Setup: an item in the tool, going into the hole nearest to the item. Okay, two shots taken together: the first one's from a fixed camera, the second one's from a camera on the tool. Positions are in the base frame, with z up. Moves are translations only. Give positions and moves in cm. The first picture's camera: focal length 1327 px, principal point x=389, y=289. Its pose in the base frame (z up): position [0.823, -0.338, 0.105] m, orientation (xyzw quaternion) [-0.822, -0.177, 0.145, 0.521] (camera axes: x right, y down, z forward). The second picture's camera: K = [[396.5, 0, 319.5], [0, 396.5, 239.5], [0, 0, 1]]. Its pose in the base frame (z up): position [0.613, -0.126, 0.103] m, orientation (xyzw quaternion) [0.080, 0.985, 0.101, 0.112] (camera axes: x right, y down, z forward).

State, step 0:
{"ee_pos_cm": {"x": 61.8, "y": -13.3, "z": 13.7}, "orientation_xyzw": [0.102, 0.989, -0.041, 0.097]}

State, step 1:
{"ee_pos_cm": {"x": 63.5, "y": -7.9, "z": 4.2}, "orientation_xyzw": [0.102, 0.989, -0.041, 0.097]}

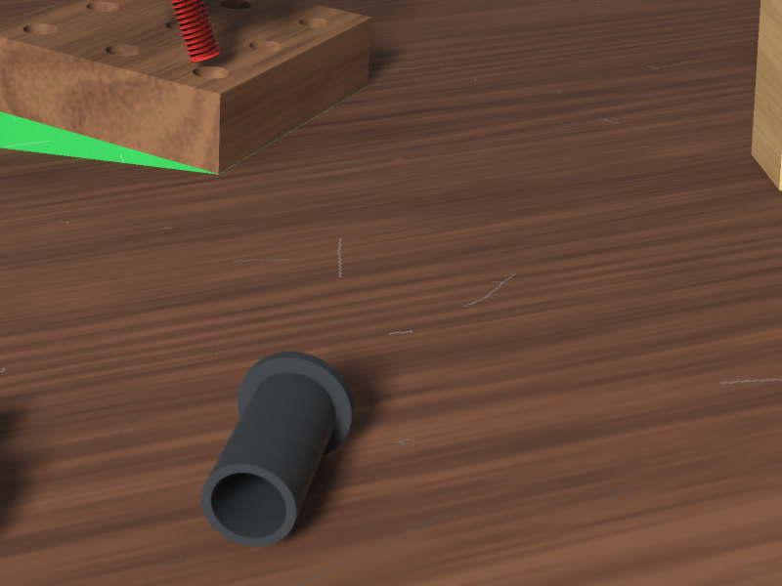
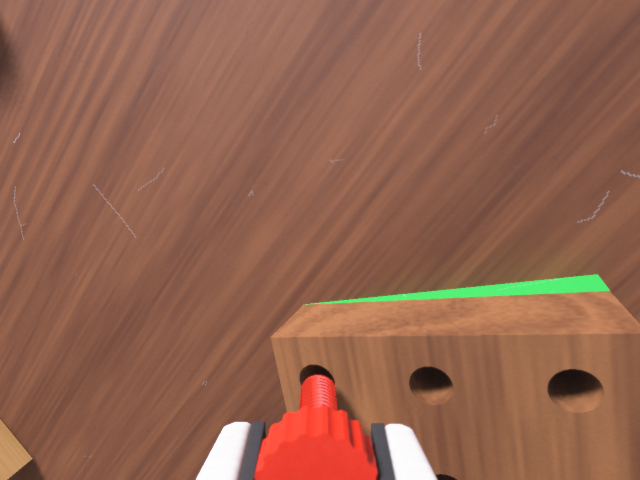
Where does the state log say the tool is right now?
{"x": 63.5, "y": -7.9, "z": 4.2}
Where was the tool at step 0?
{"x": 61.8, "y": -13.3, "z": 13.7}
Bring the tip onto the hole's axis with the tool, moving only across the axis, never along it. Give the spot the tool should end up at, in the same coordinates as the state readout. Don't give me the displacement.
{"x": 63.7, "y": -7.9, "z": 4.2}
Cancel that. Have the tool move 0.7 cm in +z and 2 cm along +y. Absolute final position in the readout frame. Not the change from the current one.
{"x": 63.5, "y": -5.9, "z": 4.9}
